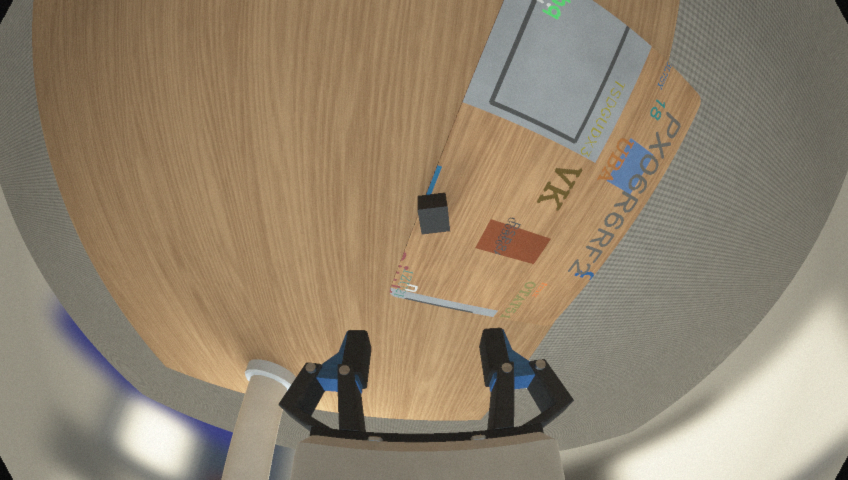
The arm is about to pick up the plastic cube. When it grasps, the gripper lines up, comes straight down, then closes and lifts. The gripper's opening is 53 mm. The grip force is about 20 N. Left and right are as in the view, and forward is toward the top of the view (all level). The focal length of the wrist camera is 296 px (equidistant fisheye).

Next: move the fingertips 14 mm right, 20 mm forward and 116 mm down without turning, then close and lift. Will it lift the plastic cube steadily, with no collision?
No

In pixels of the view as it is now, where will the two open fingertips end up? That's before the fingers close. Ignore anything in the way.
[406, 189] and [477, 189]

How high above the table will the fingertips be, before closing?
8 mm
